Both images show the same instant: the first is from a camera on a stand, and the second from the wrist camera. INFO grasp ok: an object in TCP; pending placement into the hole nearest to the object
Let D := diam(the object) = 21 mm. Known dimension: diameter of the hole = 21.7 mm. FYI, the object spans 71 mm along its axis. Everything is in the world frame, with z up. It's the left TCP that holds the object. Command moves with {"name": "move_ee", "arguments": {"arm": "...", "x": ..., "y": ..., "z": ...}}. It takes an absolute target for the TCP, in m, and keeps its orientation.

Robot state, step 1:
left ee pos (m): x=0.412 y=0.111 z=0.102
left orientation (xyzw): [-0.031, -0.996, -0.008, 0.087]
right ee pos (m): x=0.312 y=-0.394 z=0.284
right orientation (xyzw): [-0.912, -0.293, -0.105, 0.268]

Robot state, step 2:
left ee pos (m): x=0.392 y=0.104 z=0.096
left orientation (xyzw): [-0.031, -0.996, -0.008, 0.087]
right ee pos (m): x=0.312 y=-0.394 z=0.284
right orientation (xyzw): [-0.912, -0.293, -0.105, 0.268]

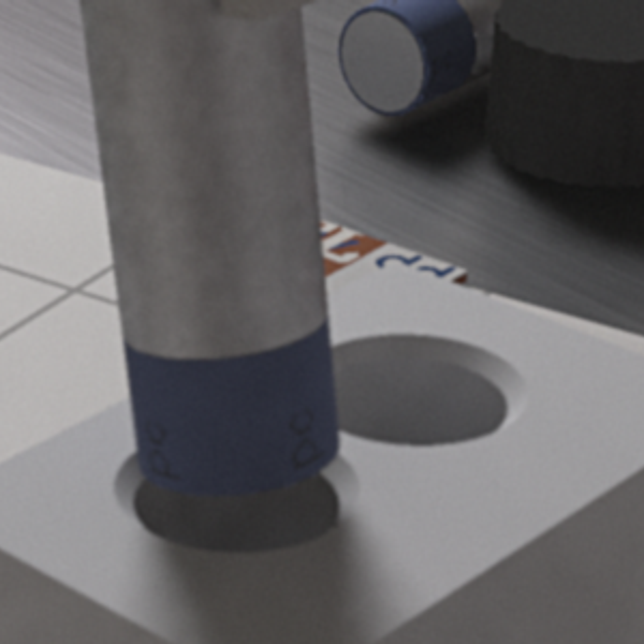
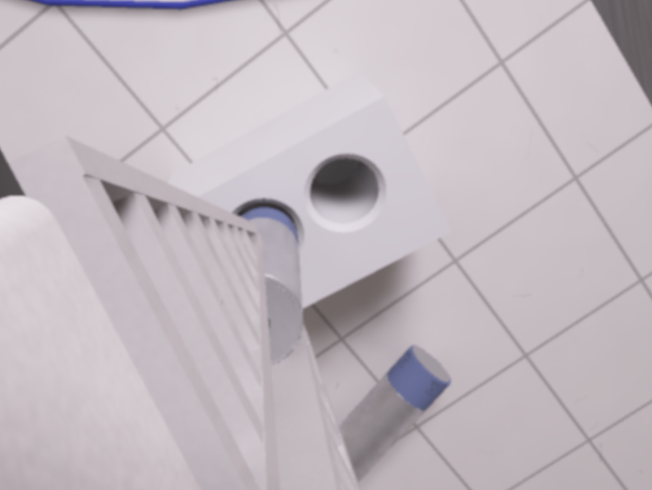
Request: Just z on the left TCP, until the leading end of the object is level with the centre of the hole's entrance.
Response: {"name": "move_ee", "arguments": {"arm": "left", "x": 0.392, "y": 0.104, "z": 0.093}}
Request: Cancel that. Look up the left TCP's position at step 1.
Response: x=0.412 y=0.111 z=0.102
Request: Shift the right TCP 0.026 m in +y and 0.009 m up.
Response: {"name": "move_ee", "arguments": {"arm": "right", "x": 0.312, "y": -0.368, "z": 0.293}}
